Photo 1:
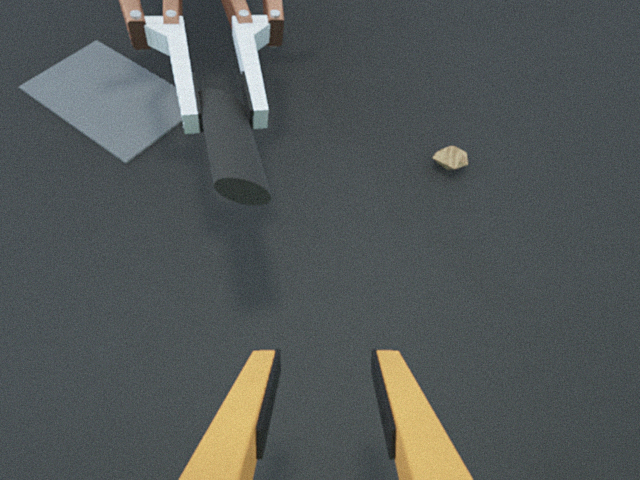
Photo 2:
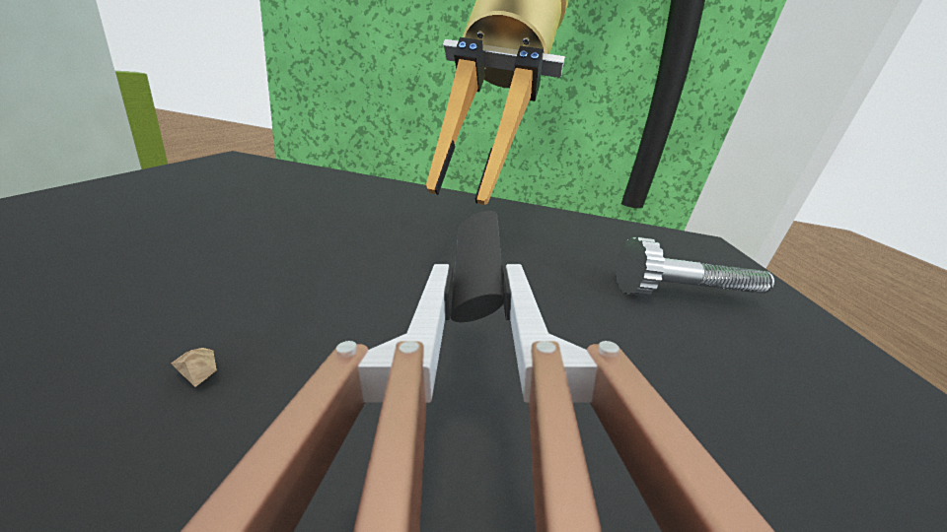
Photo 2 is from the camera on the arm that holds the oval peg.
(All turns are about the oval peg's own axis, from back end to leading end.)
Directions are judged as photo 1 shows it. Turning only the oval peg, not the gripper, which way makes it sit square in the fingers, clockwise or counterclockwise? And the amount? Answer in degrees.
counterclockwise, 30.2°
